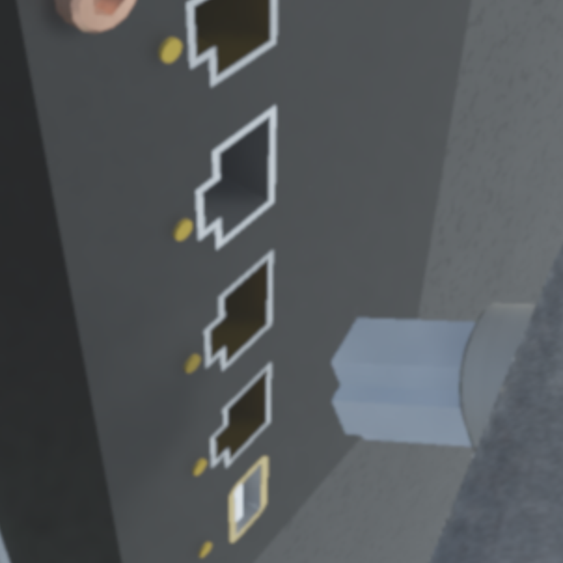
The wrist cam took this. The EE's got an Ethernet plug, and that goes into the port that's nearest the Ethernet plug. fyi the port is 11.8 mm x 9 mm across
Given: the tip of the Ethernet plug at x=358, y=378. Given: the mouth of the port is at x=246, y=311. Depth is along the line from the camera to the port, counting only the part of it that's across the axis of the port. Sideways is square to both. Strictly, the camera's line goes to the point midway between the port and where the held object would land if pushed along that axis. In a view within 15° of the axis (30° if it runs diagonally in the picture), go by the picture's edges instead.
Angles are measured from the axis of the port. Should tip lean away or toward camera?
toward
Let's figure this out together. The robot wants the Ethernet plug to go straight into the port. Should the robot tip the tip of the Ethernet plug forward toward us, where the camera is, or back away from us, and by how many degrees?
Forward toward us, 14 degrees.
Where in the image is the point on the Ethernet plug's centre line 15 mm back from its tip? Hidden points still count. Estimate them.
x=489, y=385
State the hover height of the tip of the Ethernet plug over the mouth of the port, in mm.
15 mm
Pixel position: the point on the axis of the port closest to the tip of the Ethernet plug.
x=358, y=378
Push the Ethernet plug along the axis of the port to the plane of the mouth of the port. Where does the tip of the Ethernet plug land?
x=246, y=311
